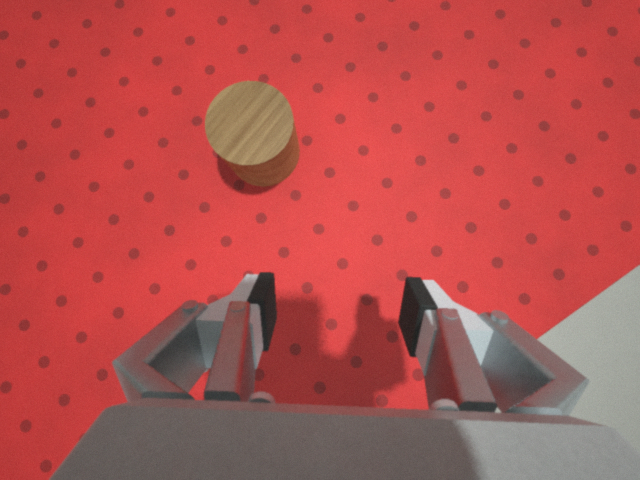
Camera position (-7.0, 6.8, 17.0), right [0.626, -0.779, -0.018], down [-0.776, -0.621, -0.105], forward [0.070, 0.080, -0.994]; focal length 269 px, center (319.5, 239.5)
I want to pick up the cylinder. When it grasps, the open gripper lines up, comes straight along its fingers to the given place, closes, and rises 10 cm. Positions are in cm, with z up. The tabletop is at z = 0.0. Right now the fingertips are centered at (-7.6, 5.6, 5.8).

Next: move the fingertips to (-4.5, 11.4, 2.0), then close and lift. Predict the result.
A finger hits the cylinder on the way in.

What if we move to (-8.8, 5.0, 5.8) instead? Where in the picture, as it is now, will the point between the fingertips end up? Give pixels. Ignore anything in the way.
(331, 330)

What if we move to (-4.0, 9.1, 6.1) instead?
(326, 176)

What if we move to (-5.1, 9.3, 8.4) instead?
(300, 175)
